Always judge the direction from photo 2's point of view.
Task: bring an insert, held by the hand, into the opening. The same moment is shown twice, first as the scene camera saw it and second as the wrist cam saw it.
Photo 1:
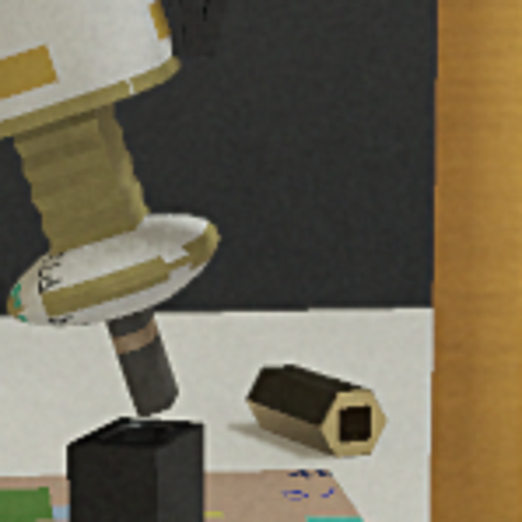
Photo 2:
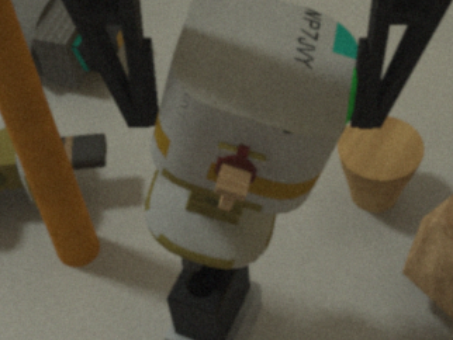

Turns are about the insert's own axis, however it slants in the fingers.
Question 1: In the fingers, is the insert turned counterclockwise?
No

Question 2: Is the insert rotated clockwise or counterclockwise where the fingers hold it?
Clockwise
